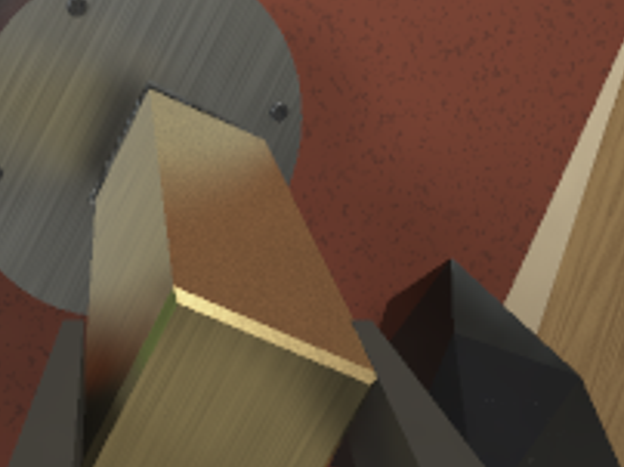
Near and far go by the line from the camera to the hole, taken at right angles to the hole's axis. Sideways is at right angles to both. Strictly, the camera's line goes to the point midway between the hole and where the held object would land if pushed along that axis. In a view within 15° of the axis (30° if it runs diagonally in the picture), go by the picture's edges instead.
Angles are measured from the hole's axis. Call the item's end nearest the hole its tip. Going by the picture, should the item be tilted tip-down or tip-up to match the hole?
tip-down
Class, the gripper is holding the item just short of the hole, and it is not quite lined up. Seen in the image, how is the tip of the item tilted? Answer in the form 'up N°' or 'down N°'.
up 15°
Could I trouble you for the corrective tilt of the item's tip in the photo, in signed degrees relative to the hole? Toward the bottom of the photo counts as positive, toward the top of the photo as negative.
+15°
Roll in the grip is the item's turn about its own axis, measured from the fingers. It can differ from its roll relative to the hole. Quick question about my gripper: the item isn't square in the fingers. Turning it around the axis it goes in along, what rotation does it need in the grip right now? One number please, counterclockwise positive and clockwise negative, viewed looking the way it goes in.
25°
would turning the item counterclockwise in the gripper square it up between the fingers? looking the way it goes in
yes
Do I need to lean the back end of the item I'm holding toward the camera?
No.
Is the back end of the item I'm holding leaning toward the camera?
Yes.
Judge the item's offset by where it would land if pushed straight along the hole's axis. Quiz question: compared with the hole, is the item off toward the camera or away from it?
Toward it
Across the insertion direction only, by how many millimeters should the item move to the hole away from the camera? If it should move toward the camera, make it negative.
+6.5 mm
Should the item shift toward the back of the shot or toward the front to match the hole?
Toward the back
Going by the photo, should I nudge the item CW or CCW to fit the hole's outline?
Nudge it 5° CW.
